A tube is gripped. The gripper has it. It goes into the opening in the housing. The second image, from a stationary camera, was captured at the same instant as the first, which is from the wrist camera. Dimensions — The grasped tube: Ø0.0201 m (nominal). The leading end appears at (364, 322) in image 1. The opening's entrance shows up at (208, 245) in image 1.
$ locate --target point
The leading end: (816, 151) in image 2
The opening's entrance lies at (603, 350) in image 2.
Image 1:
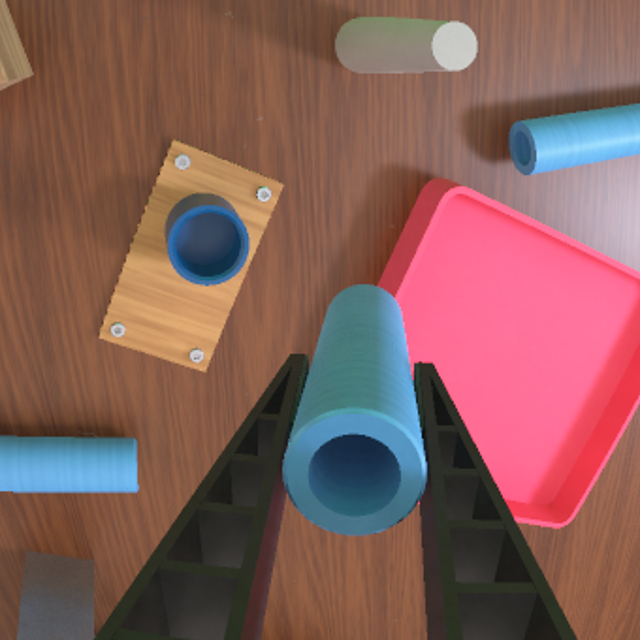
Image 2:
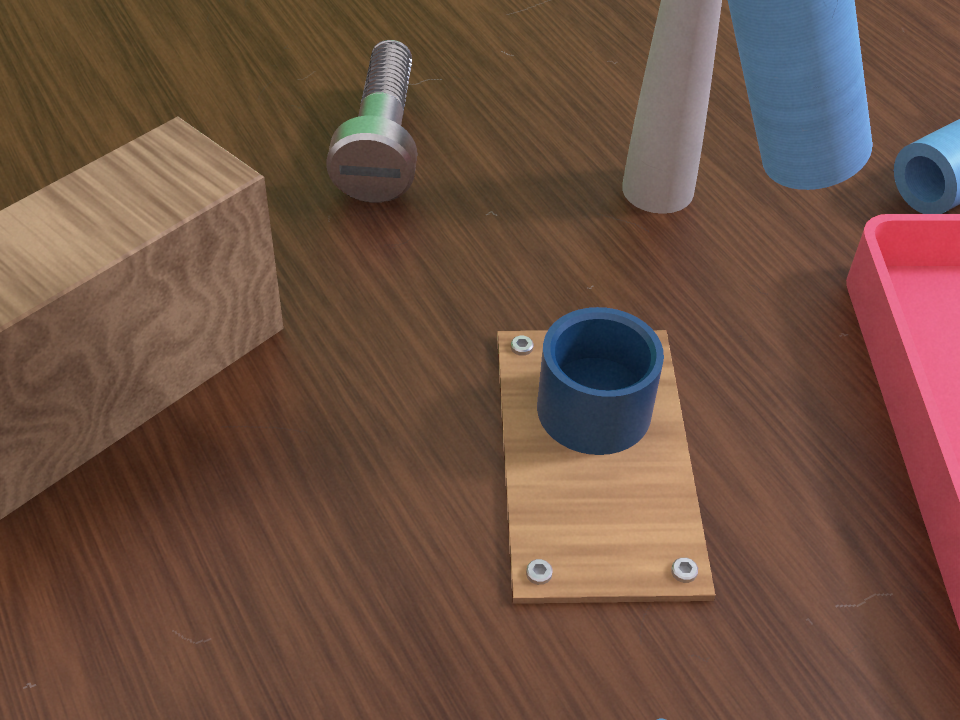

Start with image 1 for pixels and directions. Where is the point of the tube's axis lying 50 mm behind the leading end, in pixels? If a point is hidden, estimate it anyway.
(360, 384)
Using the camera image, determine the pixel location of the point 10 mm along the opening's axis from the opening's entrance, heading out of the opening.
(211, 254)
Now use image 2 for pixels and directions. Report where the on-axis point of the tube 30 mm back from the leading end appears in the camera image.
(794, 21)
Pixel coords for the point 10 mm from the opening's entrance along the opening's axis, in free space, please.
(608, 317)
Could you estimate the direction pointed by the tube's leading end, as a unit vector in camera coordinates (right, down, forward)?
[0.32, 0.62, 0.71]
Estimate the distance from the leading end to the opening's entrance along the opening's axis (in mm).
48.8 mm
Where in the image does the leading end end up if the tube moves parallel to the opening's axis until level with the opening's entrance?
(764, 330)
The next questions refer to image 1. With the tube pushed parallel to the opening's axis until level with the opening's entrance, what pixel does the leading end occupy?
(317, 267)
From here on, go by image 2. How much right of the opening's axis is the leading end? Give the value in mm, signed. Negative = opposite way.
32.4
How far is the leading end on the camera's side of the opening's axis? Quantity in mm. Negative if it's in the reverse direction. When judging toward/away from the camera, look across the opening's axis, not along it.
-16.1
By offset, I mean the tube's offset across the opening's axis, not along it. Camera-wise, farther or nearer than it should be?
Farther
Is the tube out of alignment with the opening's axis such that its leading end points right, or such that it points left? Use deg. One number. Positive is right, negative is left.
19
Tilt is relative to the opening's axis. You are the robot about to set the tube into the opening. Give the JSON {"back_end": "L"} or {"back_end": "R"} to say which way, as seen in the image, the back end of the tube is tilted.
{"back_end": "L"}
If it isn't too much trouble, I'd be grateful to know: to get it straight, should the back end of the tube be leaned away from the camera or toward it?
Away
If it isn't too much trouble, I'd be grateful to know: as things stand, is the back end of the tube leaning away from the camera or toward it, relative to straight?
Toward
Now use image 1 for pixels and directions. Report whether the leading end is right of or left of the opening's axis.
Right
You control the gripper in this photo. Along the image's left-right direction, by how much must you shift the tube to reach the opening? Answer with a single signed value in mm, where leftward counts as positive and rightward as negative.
+34.6 mm
